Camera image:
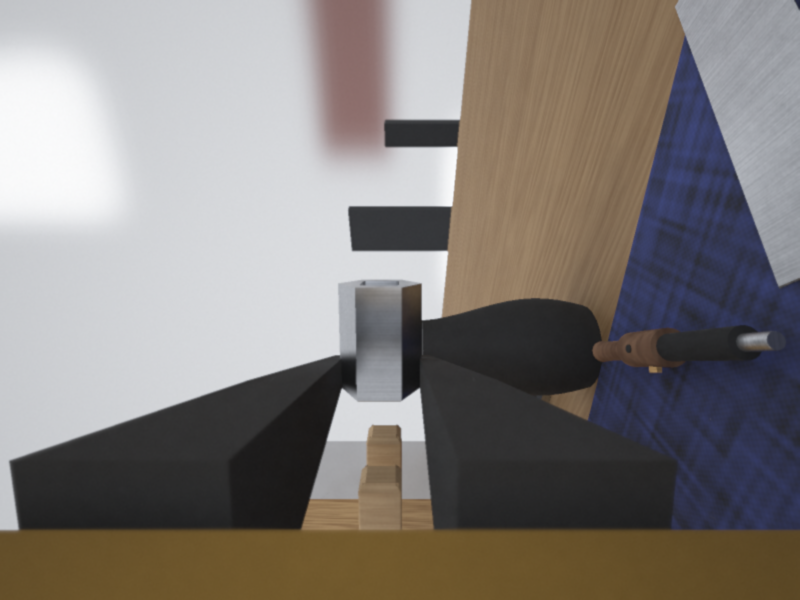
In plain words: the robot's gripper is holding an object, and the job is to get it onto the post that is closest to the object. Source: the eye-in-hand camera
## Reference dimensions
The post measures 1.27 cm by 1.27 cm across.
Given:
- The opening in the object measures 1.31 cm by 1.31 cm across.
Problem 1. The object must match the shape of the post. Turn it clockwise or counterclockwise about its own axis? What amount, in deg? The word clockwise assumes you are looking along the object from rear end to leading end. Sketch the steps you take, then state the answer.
Across its leading end, its midline runs from (343, 387) to (418, 387)
Matched to the post, that would run from (343, 387) to (418, 387)
So it's rolled about 0°
=> 0°

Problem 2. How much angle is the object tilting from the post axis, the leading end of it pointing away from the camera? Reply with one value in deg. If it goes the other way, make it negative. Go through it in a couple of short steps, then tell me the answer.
If it were straight, the object would be seen about 69° from end-on
It's seen about 69° from end-on
Its rear end leans 69 - 69 = 0°
=> 0

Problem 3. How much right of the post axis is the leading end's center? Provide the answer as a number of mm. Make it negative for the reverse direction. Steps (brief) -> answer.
Leading end at (381, 387), post at (384, 430)
Gap along the axis ≈ 17.4 mm
Pushed straight on, it lands at (381, 433)
Its miss has a component of 3.1 px left
Scale that way ≈ 2.73 px/mm
Offset = 3.1 / 2.73 = 1.1 mm
=> -1.1
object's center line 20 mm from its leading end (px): (380, 333)
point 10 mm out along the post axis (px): (384, 404)
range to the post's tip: 15.3 cm
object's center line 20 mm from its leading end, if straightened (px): (380, 333)
